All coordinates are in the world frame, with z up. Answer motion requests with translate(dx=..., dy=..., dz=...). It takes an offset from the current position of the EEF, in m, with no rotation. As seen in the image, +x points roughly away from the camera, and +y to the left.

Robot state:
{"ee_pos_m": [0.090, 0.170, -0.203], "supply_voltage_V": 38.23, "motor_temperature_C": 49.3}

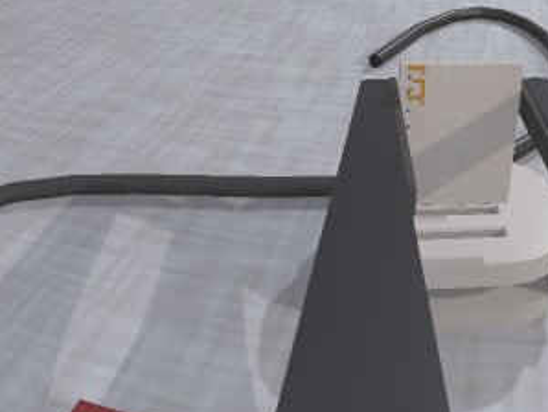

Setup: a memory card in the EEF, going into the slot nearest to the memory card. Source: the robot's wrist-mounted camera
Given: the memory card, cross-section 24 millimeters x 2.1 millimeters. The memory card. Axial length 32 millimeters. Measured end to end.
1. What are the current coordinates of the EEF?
[0.090, 0.170, -0.203]

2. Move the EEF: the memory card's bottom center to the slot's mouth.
translate(dx=0.000, dy=0.000, dz=-0.008)
